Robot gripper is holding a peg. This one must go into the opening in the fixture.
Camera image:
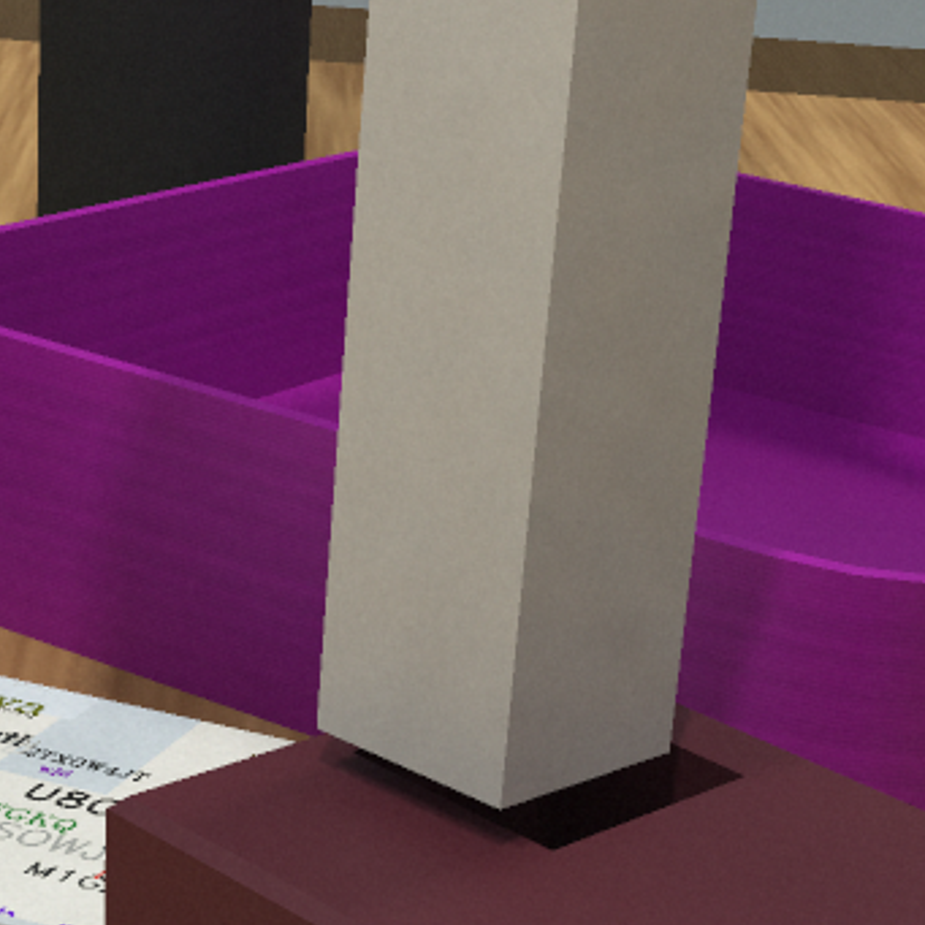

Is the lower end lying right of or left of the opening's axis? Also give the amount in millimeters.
Left, 4.5 mm

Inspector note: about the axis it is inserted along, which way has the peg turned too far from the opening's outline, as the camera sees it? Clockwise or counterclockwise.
counterclockwise

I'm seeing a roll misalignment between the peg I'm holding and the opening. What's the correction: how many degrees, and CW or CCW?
2° CW

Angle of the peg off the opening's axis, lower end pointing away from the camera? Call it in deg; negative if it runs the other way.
-2

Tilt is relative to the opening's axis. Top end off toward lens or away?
away

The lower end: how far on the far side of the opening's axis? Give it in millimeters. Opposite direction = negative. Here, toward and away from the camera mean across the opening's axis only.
-3.2

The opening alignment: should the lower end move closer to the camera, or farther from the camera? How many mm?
Farther, 3.2 mm

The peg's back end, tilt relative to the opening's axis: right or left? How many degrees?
Right, 1 deg
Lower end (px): (494, 740)
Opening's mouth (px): (549, 764)
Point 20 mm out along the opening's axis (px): (569, 530)
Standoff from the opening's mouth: 3.1 mm
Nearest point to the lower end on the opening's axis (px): (552, 728)
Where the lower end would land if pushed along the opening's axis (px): (491, 776)
